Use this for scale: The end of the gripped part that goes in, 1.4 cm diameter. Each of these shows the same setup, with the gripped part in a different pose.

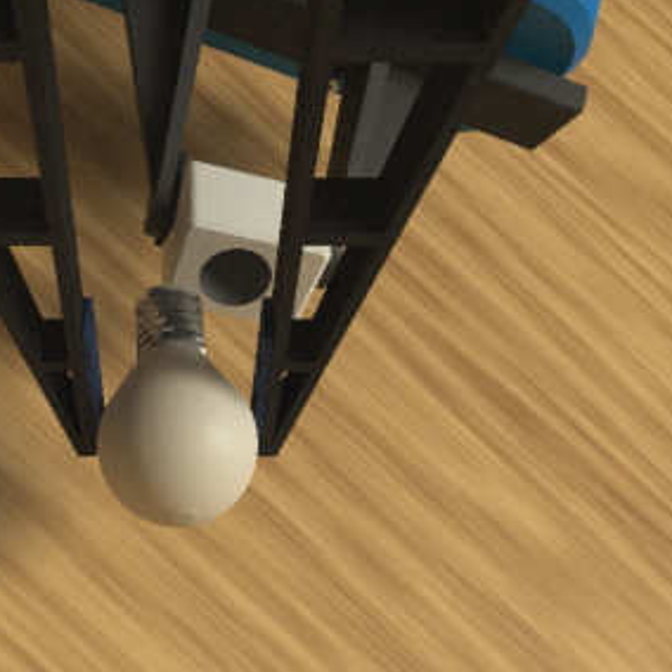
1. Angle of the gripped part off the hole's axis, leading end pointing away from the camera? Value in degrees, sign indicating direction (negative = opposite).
-5.4
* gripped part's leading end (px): (168, 306)

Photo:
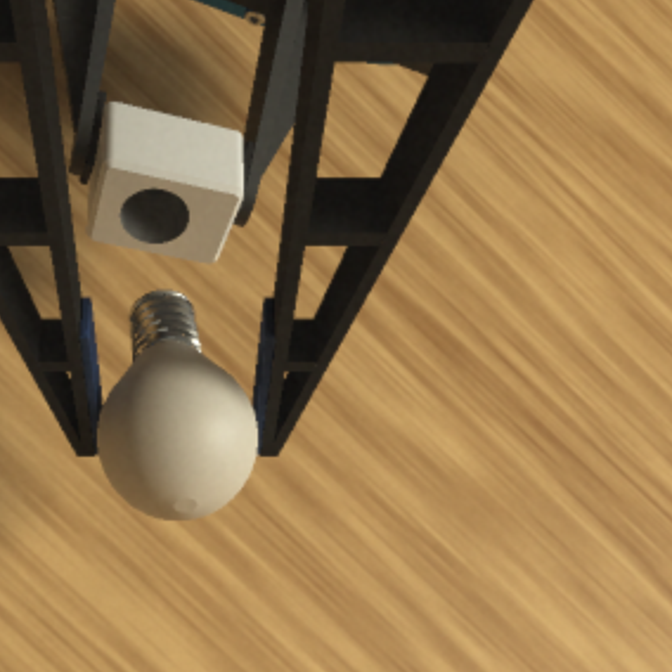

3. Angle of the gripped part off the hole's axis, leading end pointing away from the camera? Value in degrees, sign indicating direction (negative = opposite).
6.7

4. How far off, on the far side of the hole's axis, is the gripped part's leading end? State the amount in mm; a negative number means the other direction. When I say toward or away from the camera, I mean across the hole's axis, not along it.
-0.6
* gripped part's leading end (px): (161, 315)

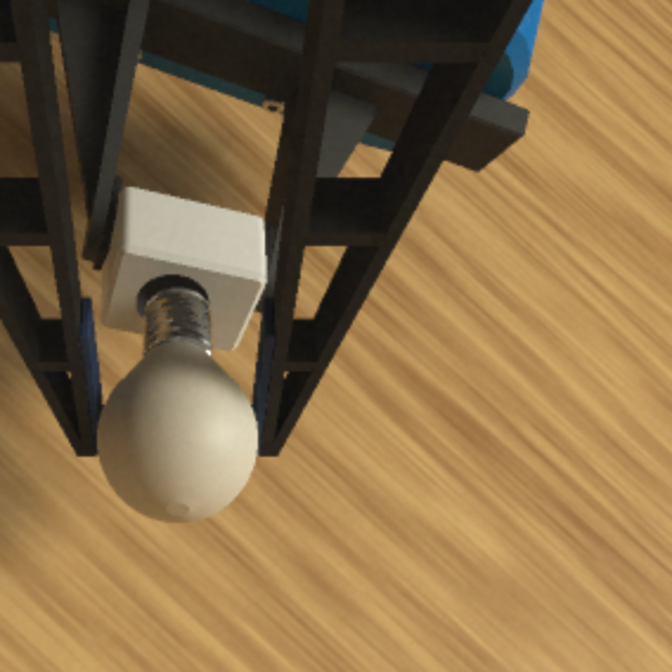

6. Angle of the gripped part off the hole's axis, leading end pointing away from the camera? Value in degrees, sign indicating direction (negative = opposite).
0.0

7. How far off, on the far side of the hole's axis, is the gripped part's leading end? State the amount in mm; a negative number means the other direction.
1.4
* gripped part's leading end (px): (177, 311)

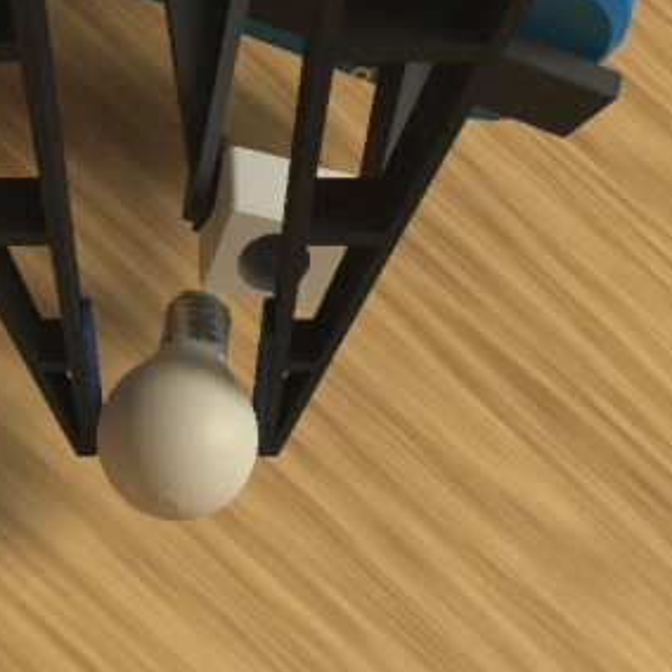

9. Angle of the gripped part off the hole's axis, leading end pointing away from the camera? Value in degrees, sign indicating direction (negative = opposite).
2.5

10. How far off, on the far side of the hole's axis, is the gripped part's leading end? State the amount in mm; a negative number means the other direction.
2.6
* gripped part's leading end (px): (199, 315)
